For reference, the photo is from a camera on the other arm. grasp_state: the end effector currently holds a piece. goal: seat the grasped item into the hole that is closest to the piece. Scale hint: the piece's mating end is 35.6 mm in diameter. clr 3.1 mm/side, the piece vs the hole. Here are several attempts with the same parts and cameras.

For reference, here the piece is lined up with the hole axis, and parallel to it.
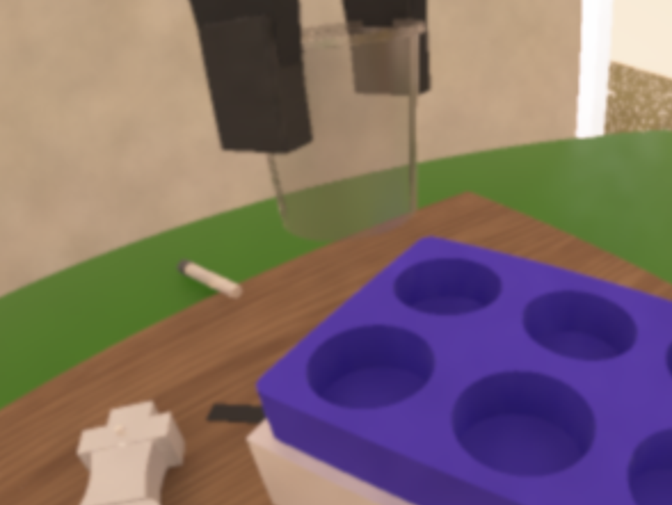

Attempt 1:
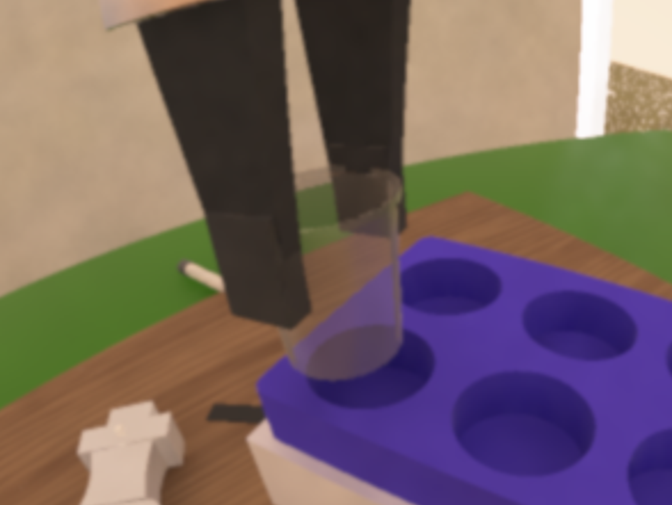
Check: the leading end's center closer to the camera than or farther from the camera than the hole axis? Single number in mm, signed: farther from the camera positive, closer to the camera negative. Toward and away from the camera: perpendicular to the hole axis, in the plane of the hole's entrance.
-1.5
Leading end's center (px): [344, 340]

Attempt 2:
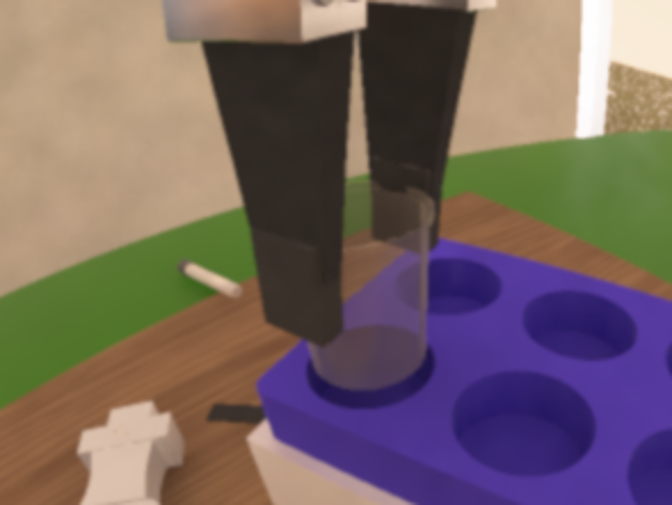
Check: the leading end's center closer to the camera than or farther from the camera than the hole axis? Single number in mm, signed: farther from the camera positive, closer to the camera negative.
0.0
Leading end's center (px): [368, 351]

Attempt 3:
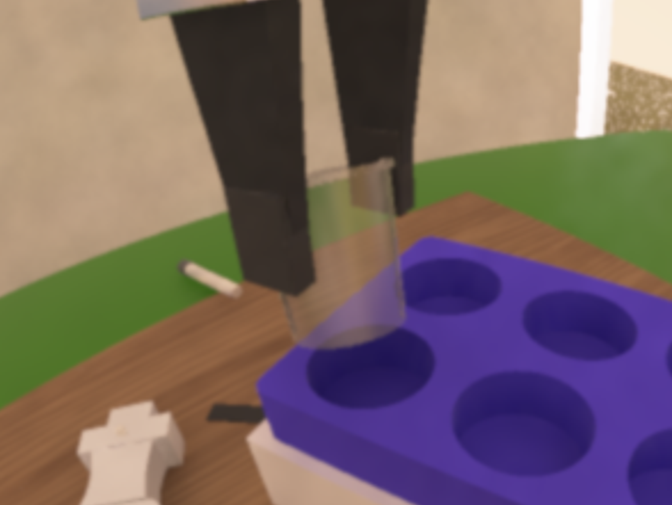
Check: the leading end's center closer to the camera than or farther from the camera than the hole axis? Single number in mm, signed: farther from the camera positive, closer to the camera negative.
4.1
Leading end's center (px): [349, 325]

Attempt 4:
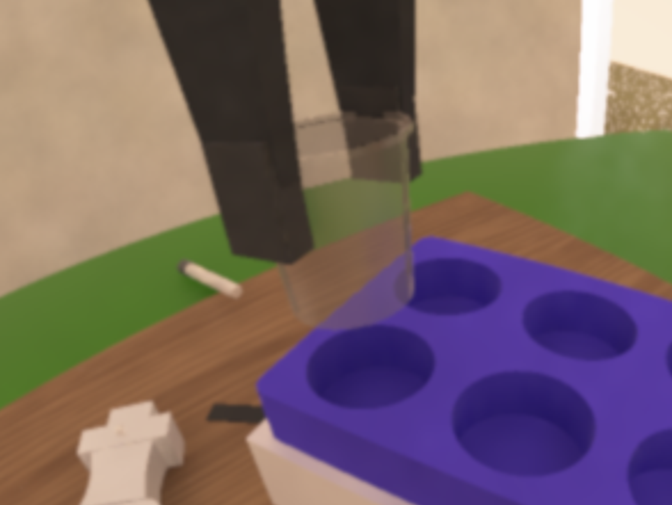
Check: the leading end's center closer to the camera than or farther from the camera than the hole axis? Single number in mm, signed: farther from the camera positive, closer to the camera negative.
-1.1
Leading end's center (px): [351, 293]

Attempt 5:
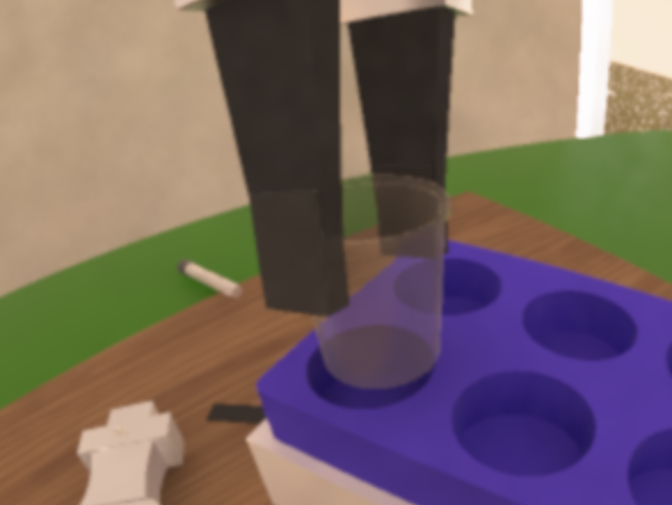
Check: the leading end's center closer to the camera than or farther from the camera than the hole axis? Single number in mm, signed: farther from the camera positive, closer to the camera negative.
-3.6
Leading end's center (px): [381, 349]

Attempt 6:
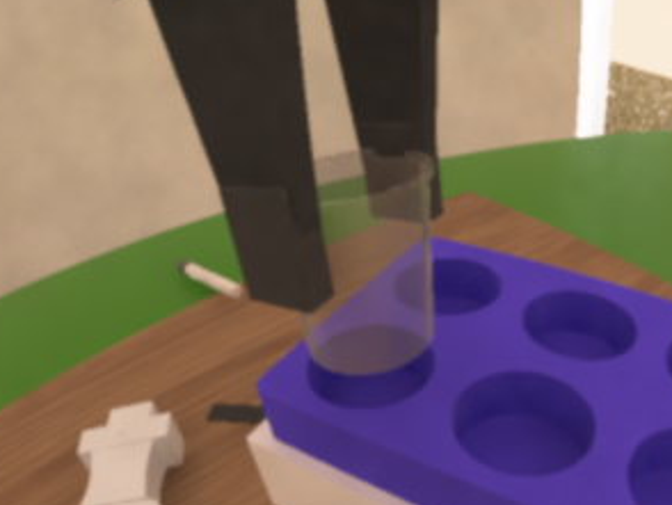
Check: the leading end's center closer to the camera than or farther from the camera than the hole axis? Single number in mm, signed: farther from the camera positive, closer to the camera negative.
-10.7
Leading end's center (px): [370, 335]

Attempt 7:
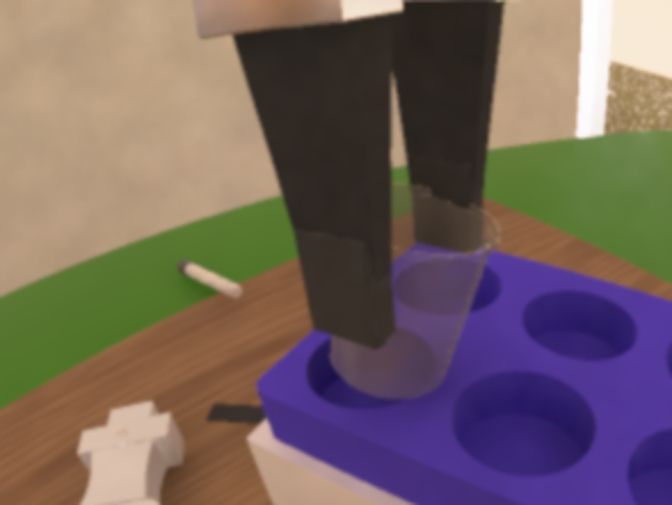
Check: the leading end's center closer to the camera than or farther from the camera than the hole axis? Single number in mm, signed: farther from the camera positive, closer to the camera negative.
-6.3
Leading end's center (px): [389, 358]
